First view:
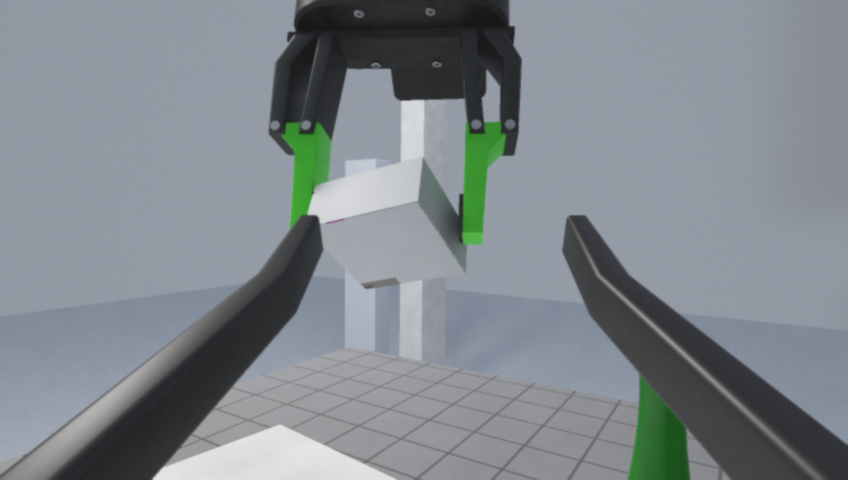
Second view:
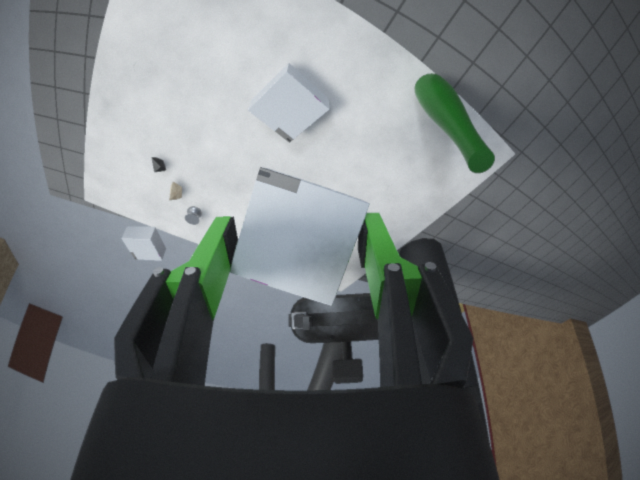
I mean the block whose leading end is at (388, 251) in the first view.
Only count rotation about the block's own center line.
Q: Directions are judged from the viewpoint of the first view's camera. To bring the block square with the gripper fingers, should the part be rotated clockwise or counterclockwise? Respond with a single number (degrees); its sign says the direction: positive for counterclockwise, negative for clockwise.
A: -20
